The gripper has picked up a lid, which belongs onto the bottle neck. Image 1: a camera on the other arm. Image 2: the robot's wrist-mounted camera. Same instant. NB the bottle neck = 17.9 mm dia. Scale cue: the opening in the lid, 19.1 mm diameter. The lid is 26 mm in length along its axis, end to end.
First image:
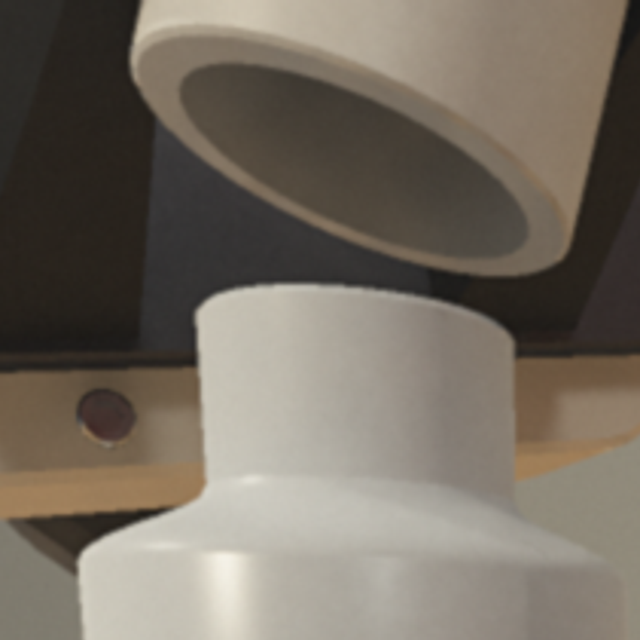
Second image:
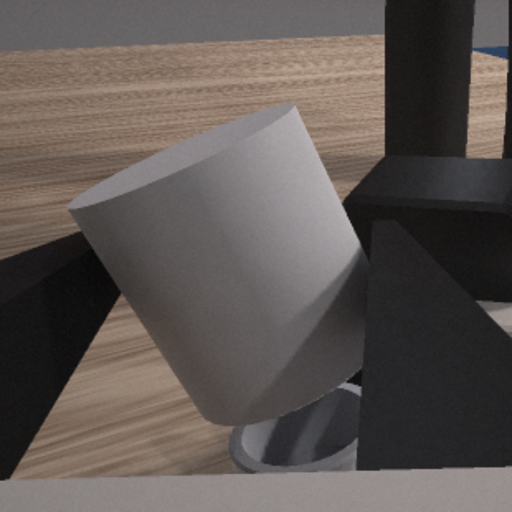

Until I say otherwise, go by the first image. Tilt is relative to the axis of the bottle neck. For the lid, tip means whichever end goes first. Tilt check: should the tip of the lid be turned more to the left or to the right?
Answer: right
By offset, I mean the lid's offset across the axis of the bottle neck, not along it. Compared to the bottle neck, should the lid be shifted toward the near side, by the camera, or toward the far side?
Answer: Toward the far side, 3 mm.
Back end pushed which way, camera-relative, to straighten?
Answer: Toward the camera.
